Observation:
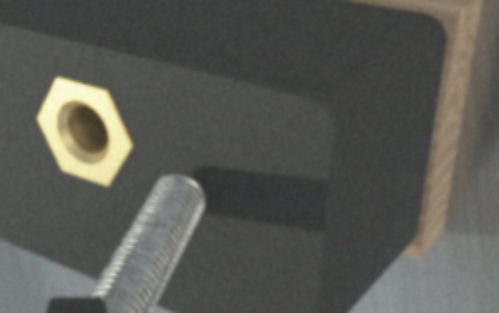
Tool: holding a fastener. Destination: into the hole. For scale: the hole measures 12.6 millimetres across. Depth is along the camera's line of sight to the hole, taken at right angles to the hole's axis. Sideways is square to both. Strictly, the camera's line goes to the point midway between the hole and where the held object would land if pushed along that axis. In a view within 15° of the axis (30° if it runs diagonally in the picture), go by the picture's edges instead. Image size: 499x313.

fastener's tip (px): [179, 197]
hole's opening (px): [82, 132]
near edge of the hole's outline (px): [97, 121]
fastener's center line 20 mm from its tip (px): [152, 246]
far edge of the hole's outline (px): [67, 143]
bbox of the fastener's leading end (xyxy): [154, 174, 205, 219]
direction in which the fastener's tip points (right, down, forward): [0.36, -0.49, 0.79]
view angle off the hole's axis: 46°
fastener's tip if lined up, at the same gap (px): [73, 137]
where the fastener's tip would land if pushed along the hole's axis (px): [187, 191]

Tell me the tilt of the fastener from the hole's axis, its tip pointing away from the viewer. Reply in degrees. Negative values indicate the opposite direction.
12

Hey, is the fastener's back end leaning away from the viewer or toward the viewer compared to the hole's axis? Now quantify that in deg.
toward, 12°

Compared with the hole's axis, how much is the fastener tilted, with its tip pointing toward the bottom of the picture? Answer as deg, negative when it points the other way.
-13

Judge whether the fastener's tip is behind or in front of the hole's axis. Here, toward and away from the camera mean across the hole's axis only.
in front

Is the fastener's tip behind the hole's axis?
no
